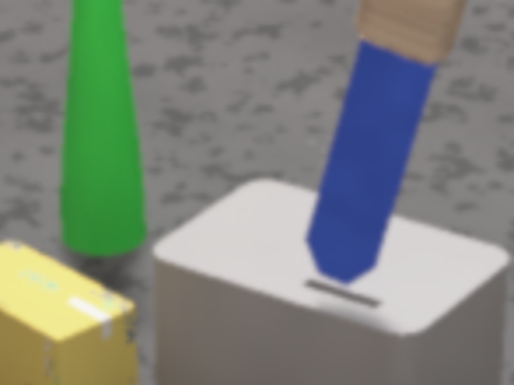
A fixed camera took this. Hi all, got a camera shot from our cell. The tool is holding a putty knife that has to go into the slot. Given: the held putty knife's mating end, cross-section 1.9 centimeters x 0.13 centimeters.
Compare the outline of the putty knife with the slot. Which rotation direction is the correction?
Clockwise
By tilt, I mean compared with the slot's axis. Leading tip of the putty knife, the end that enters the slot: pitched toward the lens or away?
Away
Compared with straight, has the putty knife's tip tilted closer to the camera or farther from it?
Farther from the camera.
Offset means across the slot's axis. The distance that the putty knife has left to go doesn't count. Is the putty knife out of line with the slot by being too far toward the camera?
Yes
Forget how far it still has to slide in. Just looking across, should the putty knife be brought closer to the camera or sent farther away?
farther away
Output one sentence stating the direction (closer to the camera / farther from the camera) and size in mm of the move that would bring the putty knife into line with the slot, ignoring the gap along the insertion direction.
Move it 4 mm farther from the camera.
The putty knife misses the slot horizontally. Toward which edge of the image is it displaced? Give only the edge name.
left
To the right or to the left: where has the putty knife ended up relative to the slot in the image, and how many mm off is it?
To the left, 2 mm
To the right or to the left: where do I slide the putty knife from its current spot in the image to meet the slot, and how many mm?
To the right, 2 mm
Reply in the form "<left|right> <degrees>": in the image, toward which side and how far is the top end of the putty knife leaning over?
right 13
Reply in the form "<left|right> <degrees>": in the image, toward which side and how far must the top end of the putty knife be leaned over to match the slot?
left 13
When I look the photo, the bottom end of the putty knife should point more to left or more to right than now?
right
